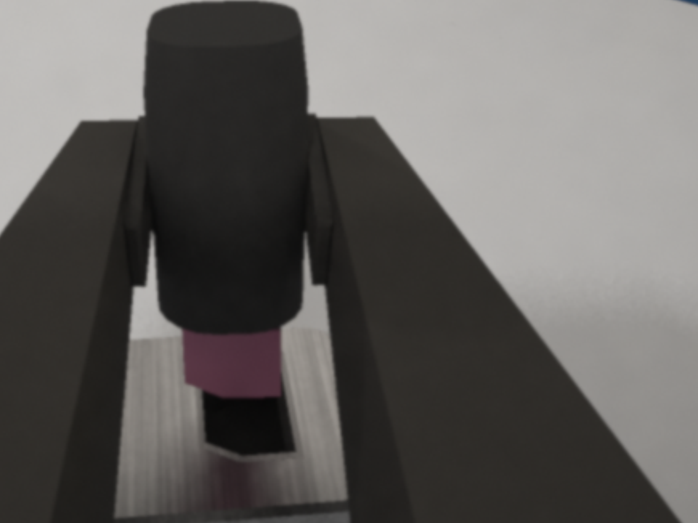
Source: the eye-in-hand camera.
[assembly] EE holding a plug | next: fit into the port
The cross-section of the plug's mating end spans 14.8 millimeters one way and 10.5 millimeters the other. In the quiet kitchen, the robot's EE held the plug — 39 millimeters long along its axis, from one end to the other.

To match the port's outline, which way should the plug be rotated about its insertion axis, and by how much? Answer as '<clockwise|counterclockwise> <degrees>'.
counterclockwise 5
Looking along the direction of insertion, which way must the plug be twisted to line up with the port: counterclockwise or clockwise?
counterclockwise
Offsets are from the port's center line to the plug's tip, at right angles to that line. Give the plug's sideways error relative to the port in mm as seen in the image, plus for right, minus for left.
-2 mm
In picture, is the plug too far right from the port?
No
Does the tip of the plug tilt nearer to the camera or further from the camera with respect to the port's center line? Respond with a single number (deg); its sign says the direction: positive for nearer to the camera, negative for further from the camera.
9
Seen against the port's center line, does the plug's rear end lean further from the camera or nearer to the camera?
further
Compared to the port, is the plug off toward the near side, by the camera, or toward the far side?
Toward the near side, 2 mm.
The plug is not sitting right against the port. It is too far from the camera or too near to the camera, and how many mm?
Too near to the camera, by 2 mm.
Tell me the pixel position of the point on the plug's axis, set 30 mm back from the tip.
(226, 114)
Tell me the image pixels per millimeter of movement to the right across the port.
7.9
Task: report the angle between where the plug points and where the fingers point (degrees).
103°
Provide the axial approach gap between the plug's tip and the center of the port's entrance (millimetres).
11 mm
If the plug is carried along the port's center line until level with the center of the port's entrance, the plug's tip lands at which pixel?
(232, 417)
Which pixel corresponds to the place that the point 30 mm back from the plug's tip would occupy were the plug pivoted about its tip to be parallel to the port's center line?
(228, 135)
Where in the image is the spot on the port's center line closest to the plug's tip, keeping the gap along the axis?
(244, 341)
